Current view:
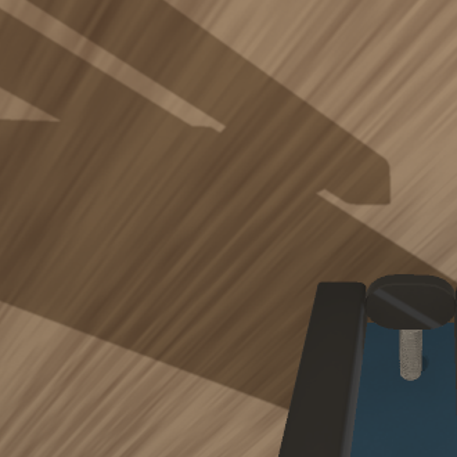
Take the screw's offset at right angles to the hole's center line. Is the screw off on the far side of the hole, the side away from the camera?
No
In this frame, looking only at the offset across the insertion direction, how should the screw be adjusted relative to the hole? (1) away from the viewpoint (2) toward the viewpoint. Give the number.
1
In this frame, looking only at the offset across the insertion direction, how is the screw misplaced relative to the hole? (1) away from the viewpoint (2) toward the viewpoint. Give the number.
2
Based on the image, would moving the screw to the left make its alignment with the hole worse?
Yes
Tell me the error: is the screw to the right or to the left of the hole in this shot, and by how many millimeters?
To the left, 0.8 millimeters
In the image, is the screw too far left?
Yes
